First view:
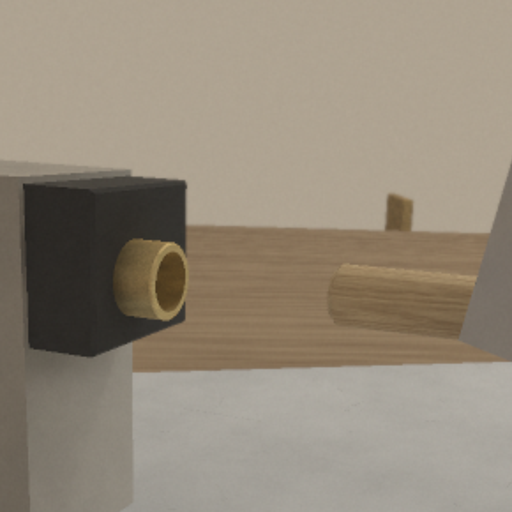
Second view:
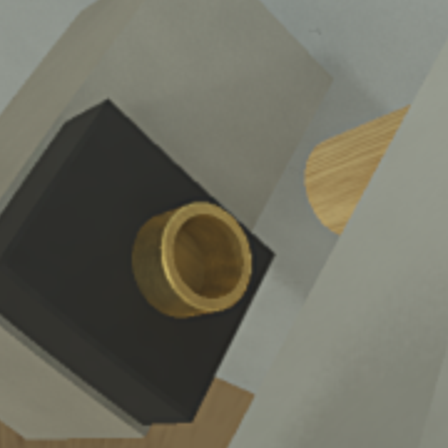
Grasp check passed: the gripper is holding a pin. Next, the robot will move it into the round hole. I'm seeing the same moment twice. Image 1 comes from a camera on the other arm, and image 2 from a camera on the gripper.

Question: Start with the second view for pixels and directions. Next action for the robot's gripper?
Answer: Move the pin 3.7 mm down in the image and 3.4 mm farther from the camera. Then guide it straight in.
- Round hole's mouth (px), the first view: [170, 281]
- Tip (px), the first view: [334, 294]
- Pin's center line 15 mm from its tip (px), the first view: [405, 301]
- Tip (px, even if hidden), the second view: [337, 190]
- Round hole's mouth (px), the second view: [209, 256]
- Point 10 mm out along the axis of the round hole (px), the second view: [247, 245]
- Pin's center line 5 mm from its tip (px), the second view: [363, 181]
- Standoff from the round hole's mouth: 35.3 mm
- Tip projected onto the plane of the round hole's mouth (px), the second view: [184, 237]
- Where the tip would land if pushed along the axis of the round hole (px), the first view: [182, 277]
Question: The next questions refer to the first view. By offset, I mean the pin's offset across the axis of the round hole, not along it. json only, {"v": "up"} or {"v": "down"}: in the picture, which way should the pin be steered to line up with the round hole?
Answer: {"v": "down"}
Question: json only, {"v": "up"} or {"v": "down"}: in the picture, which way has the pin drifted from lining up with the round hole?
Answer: {"v": "up"}
